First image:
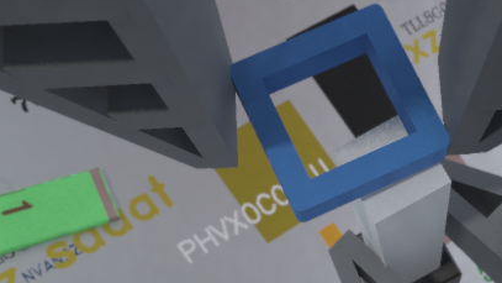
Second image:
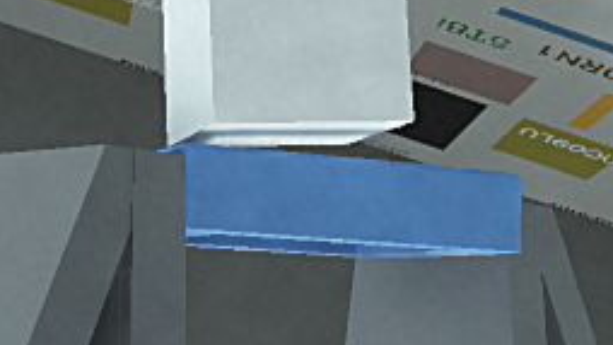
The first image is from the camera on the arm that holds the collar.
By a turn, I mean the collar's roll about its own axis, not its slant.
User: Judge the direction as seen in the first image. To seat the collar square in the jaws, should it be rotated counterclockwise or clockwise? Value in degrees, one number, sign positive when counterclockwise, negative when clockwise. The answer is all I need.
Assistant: -22

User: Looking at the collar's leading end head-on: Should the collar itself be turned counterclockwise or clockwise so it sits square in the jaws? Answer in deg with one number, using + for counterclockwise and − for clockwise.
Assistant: 22

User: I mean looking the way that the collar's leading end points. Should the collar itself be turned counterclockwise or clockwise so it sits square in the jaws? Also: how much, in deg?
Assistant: clockwise, 22°

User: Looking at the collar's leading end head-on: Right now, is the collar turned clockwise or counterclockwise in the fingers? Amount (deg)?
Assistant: clockwise, 22°
